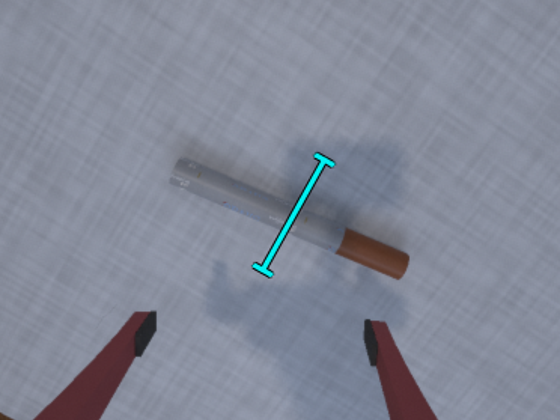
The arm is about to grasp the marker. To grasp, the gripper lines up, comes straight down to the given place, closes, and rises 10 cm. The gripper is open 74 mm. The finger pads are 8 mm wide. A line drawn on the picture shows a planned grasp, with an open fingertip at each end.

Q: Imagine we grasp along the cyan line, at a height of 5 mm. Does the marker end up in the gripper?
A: Yes.
